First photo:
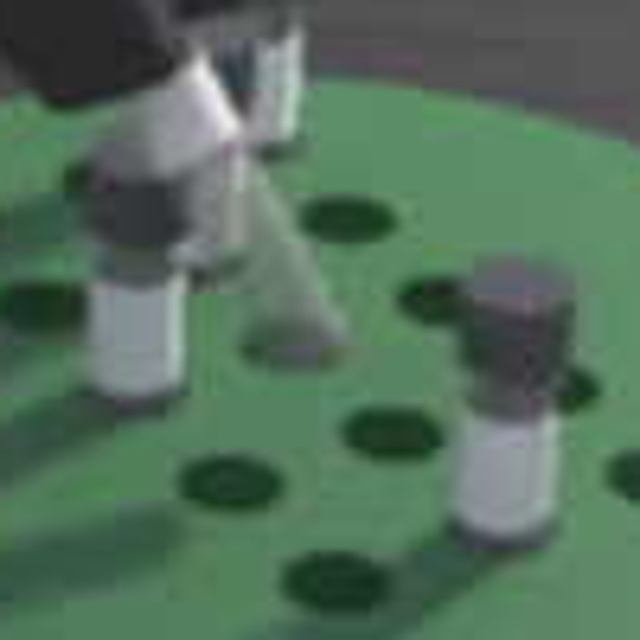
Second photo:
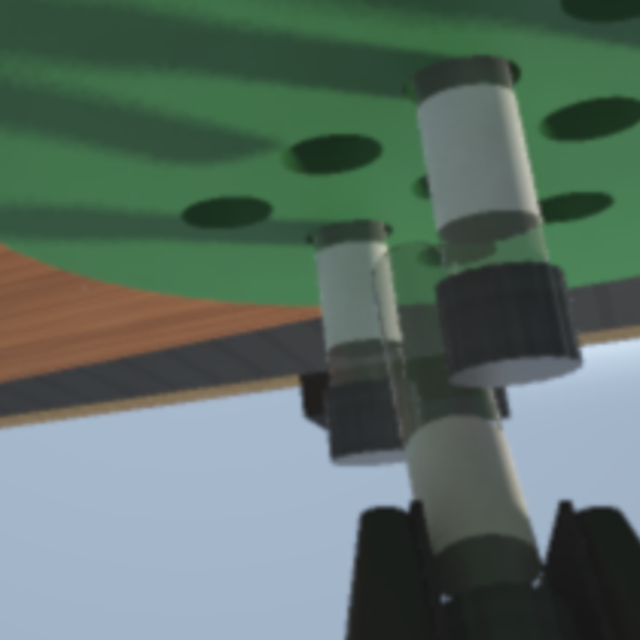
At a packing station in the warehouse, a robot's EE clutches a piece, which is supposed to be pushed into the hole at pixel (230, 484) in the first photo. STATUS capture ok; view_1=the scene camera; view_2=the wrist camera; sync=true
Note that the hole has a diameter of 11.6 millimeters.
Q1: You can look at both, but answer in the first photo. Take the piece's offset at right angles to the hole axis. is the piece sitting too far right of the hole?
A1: yes
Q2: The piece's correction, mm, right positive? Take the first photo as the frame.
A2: -8 mm
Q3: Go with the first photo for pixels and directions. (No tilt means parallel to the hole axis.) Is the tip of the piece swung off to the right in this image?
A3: Yes.
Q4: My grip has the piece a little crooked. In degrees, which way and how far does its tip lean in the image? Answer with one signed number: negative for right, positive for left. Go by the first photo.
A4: -30.4°
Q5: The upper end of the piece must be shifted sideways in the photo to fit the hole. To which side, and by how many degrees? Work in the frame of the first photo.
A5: Right, 30.4°
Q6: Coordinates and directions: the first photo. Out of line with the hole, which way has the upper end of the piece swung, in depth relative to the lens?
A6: Away from the lens
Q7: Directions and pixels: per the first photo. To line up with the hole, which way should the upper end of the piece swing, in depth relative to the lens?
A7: Toward the lens
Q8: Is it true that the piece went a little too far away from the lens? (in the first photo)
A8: Yes
